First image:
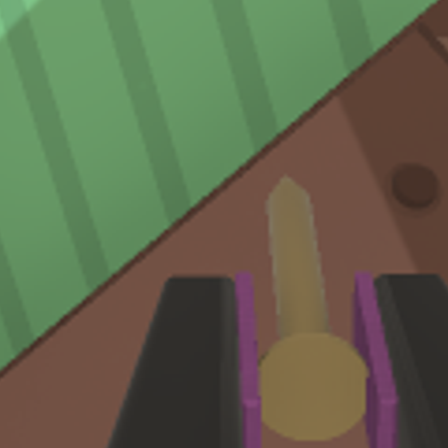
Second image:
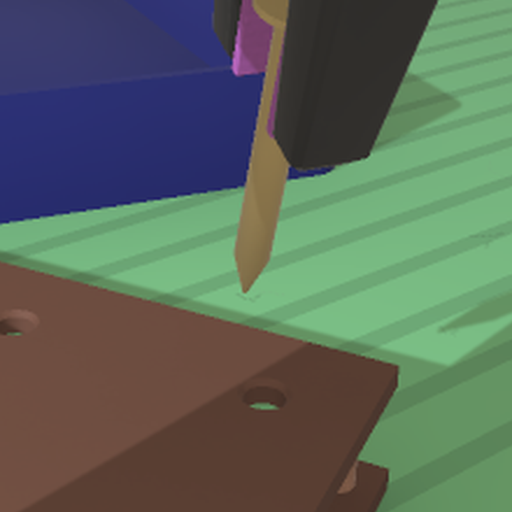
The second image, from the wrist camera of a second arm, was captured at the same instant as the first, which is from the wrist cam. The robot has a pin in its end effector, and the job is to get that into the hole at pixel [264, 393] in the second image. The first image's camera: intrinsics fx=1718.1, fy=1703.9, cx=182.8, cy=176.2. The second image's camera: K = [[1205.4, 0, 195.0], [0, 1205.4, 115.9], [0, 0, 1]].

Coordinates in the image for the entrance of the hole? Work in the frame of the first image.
(412, 190)

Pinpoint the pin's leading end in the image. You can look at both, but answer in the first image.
(285, 178)

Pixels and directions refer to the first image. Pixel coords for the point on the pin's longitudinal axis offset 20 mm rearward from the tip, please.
(295, 257)

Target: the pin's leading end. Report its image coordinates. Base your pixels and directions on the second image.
(244, 291)

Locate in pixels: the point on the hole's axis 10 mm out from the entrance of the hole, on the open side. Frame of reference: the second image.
(268, 321)

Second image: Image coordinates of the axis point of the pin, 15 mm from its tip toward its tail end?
(260, 209)

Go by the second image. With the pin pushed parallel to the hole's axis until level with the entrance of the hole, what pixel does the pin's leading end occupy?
(243, 337)

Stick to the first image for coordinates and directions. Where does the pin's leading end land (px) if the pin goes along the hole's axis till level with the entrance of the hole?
(303, 158)

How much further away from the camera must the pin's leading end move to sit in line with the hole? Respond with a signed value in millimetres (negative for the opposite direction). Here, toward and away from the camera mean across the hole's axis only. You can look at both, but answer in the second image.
-12

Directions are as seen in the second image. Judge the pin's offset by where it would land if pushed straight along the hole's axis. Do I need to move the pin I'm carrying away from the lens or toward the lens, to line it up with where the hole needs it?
I need to move it toward the lens.

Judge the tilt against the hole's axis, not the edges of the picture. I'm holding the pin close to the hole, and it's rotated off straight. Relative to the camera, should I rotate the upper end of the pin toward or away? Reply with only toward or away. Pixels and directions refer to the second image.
away

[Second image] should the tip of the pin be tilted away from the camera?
no

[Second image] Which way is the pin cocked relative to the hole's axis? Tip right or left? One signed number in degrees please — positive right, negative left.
-6

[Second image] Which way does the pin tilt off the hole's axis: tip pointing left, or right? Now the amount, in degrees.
6 degrees left
